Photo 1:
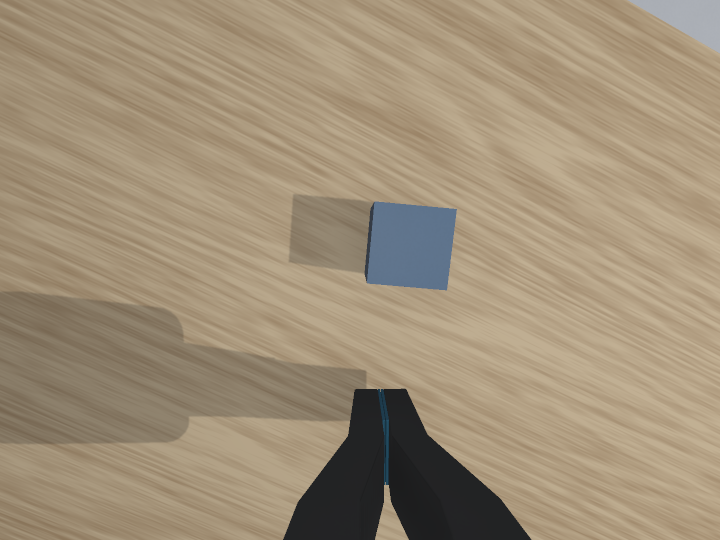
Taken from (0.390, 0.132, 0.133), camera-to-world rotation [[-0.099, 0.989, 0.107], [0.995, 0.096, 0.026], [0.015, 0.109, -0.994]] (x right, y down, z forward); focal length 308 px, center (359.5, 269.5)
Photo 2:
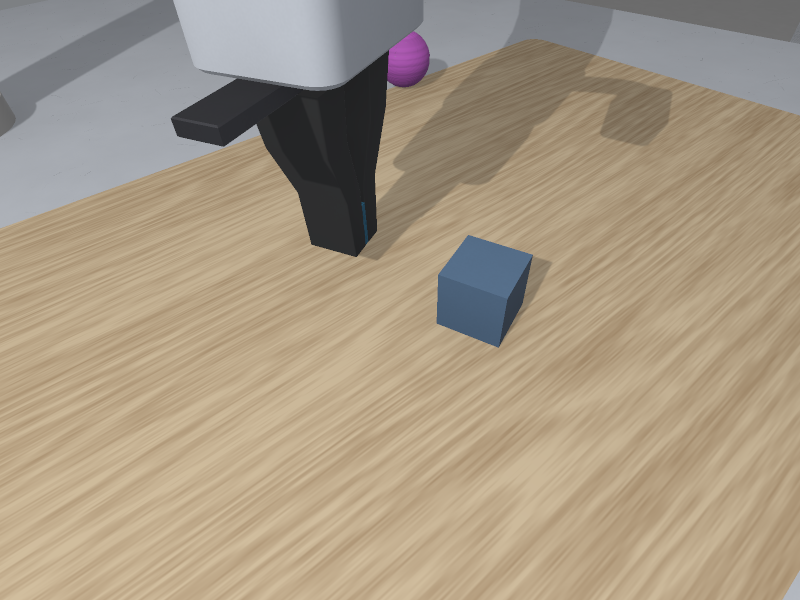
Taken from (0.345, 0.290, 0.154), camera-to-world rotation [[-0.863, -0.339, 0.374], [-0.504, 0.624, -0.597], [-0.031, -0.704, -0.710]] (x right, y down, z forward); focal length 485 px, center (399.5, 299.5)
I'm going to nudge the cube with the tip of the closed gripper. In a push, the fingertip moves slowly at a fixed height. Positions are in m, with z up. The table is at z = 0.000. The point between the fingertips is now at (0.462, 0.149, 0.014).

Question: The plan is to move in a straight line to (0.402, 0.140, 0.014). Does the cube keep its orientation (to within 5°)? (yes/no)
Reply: no
